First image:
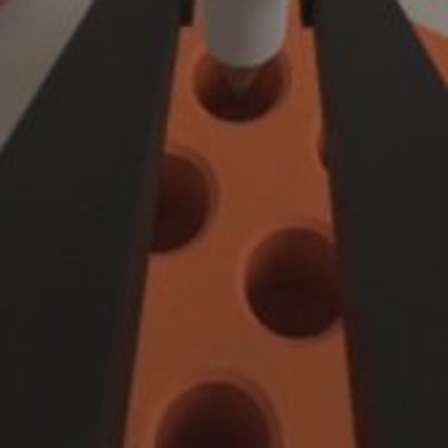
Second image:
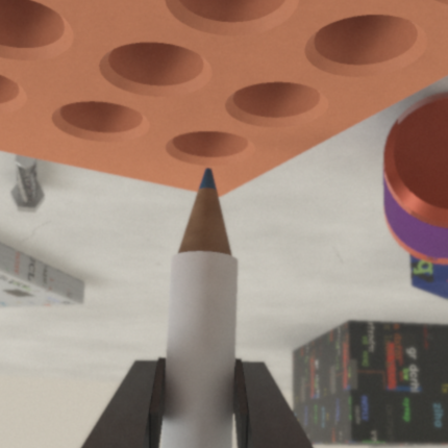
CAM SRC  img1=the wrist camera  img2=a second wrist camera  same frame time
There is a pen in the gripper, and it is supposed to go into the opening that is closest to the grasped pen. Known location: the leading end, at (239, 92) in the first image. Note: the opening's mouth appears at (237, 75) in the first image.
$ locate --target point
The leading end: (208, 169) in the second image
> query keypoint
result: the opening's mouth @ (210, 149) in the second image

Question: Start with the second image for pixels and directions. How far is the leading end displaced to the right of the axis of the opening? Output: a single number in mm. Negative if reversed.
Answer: -0.2
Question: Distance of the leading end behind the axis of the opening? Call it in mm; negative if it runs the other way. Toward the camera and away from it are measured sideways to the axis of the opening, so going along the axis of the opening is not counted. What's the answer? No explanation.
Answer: -5.6
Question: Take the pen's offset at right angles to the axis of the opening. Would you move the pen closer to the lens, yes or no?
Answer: No
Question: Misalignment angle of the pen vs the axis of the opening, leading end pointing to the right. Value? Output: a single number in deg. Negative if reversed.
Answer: +1
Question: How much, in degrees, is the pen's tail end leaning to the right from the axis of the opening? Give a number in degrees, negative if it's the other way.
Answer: -1
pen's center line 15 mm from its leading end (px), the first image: (242, 25)
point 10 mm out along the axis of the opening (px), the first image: (238, 33)
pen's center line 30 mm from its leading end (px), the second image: (200, 365)
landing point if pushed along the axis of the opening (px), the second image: (209, 135)
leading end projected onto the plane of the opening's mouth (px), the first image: (238, 114)
